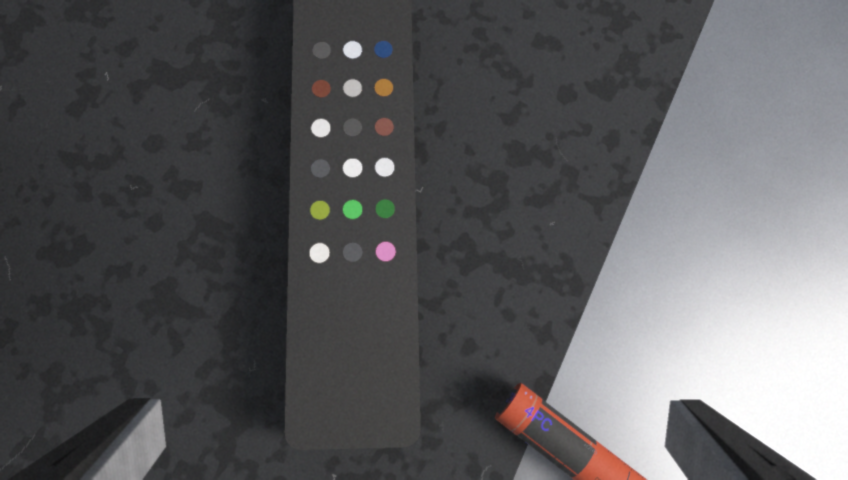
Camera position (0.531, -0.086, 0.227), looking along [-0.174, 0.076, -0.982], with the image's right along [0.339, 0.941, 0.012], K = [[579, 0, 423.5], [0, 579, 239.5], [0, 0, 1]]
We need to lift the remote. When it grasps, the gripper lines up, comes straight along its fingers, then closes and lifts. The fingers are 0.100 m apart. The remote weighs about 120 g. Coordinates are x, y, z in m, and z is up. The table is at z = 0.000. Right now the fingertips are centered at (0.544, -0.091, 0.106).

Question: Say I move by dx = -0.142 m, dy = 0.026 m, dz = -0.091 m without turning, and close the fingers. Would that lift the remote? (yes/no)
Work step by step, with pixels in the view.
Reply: Open fingertips: (232, 22) and (483, 24)
Their height above the table: 0.016 m
Way in: clear.
The fingers overlap it by 0.006 m from their tips.
Width at the pads: 0.046 m
Once gripped, the pads press on it head-on.
Weight: about 120 g
Center of mass: (355, 205)
The pads can hold that.
Answer: yes

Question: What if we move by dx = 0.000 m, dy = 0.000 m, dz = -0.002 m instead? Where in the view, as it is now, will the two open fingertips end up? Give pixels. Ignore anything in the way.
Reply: (169, 421) and (660, 421)

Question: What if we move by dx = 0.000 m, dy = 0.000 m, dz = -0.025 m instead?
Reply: (208, 410) and (622, 410)
